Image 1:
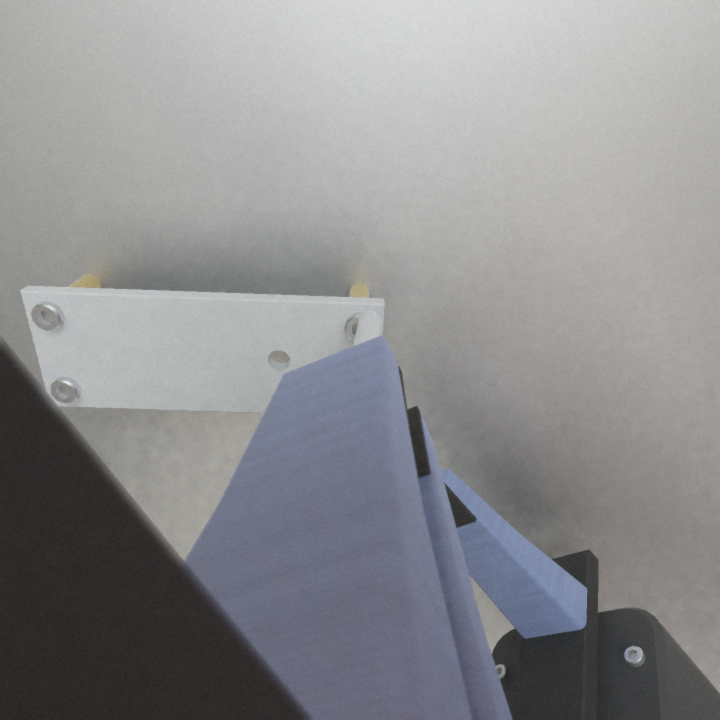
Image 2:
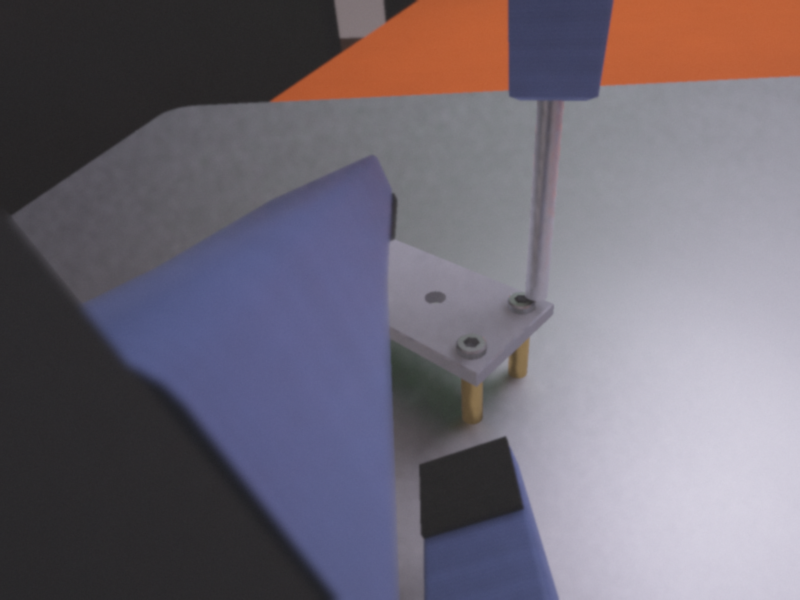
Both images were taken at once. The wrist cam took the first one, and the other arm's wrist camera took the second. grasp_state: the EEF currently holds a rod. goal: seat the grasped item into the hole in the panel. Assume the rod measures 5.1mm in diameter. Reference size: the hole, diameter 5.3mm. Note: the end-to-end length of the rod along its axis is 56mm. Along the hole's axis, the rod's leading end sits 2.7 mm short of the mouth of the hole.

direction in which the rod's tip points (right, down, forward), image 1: [0.06, -0.36, 0.93]
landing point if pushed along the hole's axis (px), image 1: (369, 316)
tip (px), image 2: (536, 295)
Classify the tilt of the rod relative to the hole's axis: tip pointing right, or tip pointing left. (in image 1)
right
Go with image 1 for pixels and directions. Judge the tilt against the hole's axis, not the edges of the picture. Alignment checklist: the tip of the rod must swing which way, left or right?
left
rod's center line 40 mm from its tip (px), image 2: (549, 116)
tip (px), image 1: (370, 321)
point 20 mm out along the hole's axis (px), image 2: (430, 225)
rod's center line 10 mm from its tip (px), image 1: (368, 335)
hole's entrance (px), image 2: (435, 297)
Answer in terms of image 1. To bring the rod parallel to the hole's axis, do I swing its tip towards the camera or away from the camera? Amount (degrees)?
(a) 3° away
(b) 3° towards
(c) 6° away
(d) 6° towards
d
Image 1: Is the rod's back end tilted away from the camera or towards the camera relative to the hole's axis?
towards
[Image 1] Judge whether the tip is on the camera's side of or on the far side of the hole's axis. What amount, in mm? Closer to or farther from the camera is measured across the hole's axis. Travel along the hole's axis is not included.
camera's side, 14 mm
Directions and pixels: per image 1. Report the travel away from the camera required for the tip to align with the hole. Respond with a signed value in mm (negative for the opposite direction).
+14
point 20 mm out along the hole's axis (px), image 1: (266, 405)
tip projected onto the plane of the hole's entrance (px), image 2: (535, 304)
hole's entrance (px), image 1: (279, 360)
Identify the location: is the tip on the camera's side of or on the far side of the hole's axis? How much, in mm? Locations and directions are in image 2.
camera's side, 3 mm
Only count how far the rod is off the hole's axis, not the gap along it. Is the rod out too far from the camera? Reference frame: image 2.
No
